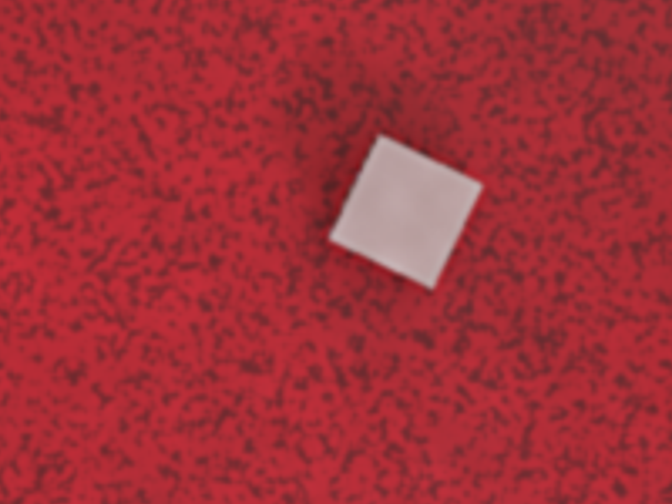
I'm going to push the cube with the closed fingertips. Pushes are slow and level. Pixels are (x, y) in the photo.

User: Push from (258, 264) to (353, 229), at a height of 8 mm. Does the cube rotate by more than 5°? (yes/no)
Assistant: no

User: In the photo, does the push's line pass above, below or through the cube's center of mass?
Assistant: Through it

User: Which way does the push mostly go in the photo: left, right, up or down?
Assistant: right
